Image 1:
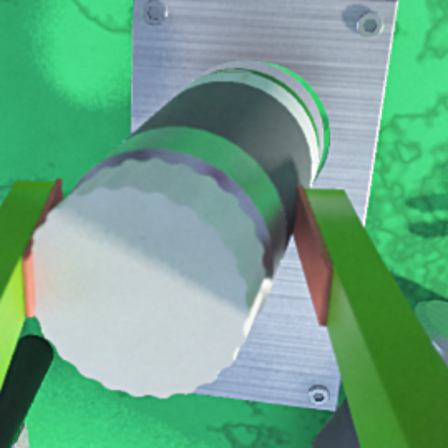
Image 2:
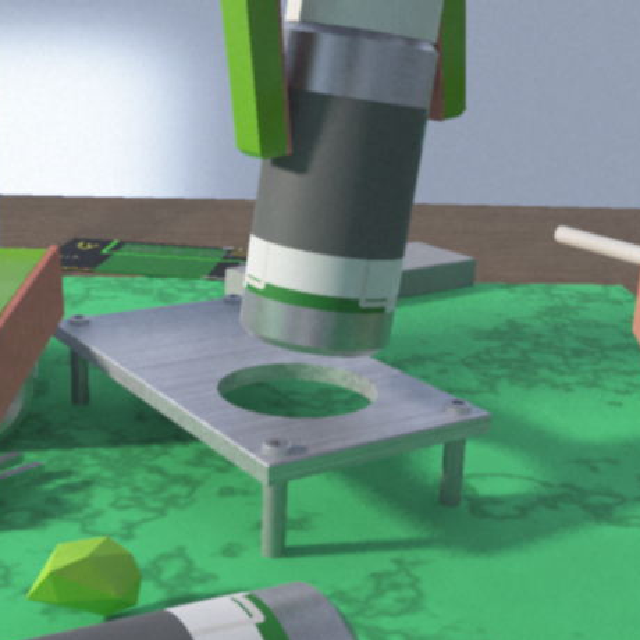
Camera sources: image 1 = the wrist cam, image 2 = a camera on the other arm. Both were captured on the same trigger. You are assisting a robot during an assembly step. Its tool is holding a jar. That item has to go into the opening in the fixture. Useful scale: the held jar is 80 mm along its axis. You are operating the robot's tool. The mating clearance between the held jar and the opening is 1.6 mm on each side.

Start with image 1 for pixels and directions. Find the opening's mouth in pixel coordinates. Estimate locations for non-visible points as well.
(251, 138)

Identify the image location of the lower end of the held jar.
(247, 135)

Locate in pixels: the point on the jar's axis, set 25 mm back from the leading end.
(222, 170)

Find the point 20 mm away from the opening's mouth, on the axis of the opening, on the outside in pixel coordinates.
(245, 165)

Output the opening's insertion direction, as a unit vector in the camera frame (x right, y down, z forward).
[0.17, -0.41, 0.90]

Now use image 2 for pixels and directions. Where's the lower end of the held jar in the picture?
(313, 338)

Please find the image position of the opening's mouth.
(297, 388)

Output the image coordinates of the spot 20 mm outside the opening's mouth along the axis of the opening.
(300, 306)

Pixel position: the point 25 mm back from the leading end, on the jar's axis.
(329, 230)

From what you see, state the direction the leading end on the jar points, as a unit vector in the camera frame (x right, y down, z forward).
[-0.15, 0.96, 0.22]

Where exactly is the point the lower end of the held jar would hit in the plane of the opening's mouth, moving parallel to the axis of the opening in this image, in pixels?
(310, 394)

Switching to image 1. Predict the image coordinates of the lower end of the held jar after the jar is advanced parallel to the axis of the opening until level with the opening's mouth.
(251, 118)

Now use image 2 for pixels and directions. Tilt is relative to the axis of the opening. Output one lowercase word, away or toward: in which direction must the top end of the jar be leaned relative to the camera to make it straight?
toward

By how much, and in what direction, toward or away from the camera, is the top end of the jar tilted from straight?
4° away from the camera

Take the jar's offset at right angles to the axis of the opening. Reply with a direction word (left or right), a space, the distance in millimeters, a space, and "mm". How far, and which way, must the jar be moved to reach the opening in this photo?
left 3 mm

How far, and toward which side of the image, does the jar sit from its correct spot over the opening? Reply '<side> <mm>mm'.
right 3mm

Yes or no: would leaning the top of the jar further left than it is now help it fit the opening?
yes

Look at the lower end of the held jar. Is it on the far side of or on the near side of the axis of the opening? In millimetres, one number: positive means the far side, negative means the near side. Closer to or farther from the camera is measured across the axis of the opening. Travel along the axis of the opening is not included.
-4

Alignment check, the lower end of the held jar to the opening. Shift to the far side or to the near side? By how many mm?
4 mm to the far side
